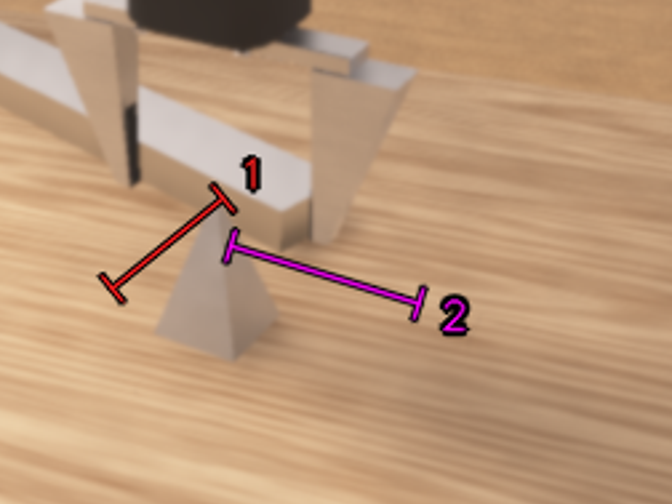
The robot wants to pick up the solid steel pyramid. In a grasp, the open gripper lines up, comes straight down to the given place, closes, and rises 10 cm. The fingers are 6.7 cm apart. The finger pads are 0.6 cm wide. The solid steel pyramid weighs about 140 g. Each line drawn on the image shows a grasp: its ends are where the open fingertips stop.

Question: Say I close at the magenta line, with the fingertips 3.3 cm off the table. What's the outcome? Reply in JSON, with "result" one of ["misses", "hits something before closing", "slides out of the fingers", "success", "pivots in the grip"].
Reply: {"result": "hits something before closing"}
